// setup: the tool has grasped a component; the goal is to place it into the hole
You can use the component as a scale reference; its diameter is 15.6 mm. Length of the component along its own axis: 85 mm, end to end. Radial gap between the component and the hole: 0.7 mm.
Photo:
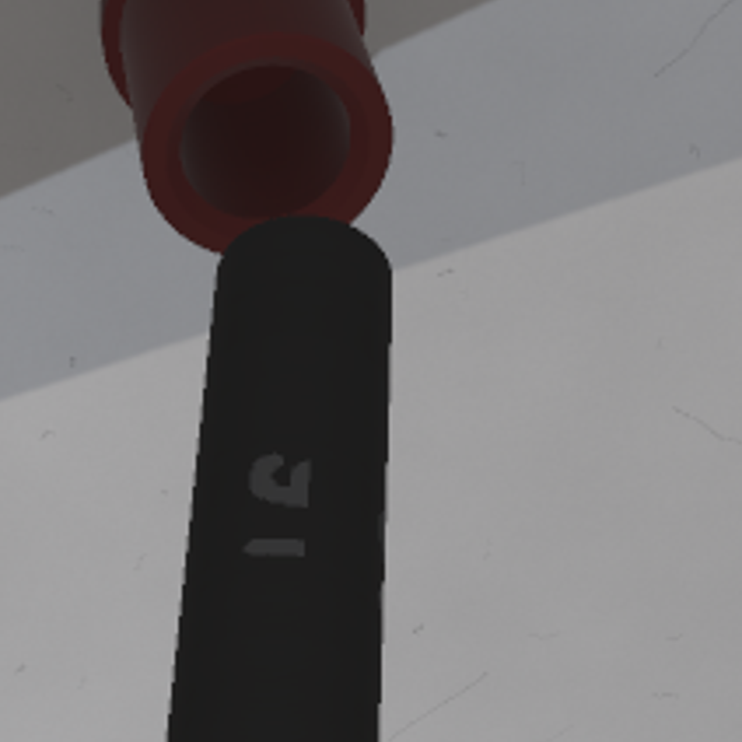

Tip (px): [303, 281]
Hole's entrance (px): [267, 151]
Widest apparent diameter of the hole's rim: 174 px
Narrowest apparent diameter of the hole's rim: 150 px
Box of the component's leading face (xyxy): [216, 214, 392, 344]
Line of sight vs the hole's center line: 28°
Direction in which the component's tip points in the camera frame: [0.15, -0.75, 0.64]
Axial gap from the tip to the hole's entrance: 25.7 mm
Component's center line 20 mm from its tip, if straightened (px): [338, 406]
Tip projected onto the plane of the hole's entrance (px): [266, 149]
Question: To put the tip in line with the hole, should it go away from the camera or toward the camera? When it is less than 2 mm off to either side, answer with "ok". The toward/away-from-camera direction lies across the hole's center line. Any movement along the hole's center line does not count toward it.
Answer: ok
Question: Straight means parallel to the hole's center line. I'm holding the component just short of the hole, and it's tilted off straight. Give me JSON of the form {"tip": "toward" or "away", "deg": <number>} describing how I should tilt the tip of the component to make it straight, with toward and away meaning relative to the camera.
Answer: {"tip": "away", "deg": 9}
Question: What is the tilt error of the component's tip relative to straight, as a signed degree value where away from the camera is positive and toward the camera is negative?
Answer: -9°
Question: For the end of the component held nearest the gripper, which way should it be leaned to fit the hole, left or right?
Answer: right
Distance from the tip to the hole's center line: 0.3 mm
